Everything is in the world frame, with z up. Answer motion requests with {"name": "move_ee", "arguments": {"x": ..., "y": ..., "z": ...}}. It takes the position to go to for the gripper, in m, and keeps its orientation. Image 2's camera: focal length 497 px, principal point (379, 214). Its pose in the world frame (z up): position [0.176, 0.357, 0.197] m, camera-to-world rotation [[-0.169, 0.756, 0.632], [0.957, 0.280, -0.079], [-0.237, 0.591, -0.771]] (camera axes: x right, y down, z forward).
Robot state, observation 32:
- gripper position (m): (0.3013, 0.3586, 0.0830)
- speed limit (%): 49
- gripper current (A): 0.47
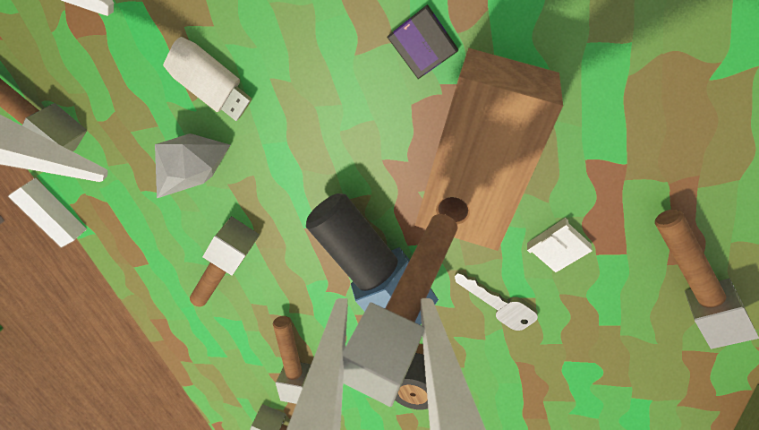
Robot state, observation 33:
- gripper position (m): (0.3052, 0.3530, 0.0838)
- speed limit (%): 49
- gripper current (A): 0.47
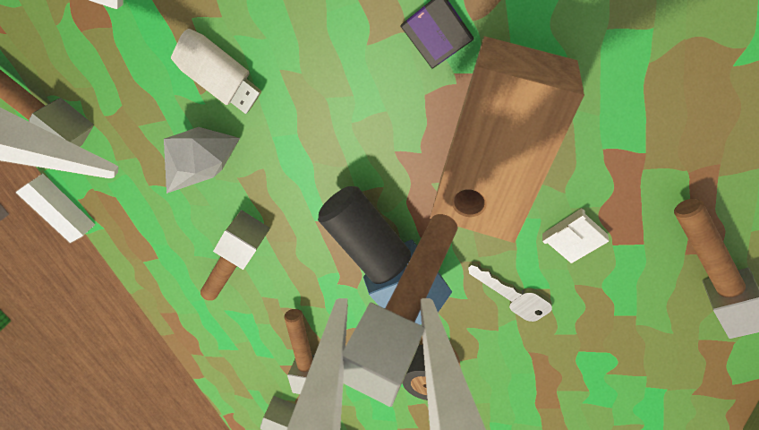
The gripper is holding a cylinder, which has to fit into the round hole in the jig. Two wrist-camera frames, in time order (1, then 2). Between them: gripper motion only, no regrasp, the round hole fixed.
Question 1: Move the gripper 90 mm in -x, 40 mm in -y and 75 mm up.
{"name": "move_ee", "arguments": {"x": 0.2152, "y": 0.3130, "z": 0.1588}}
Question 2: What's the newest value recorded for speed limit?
49%
